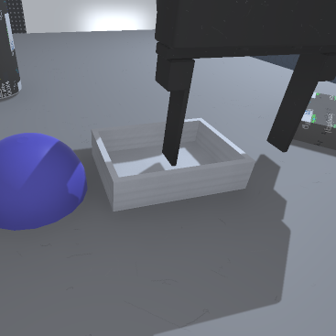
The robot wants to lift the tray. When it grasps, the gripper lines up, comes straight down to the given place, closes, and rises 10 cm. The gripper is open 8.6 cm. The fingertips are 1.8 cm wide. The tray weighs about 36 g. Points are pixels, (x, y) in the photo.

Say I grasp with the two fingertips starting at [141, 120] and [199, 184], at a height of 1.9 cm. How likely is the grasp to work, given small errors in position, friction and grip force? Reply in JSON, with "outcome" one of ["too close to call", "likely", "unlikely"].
{"outcome": "too close to call"}
